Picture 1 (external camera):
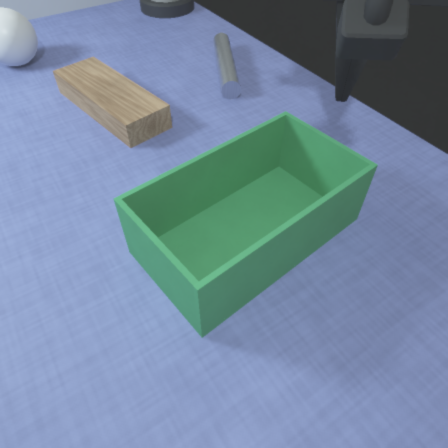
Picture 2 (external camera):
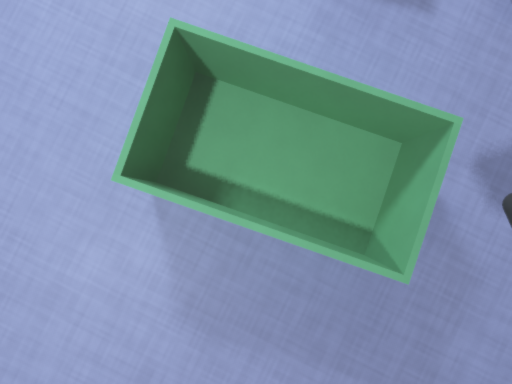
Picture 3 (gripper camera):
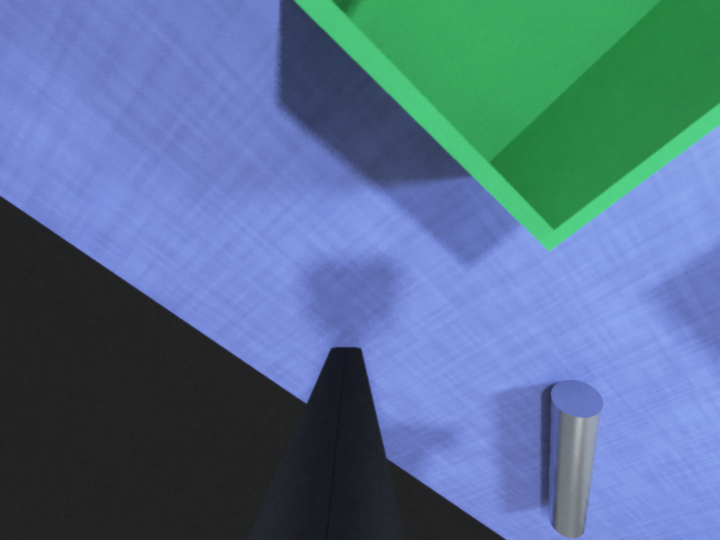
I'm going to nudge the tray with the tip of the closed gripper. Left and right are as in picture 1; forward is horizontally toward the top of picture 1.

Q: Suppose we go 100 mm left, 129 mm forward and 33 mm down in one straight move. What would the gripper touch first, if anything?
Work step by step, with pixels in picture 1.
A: Path of the gripper's tip: (340, 100) to (232, 69)
Height above the table: 46 mm to 13 mm
After 151 mm, a finger hits the steel rod at (236, 71).
Answer: The steel rod
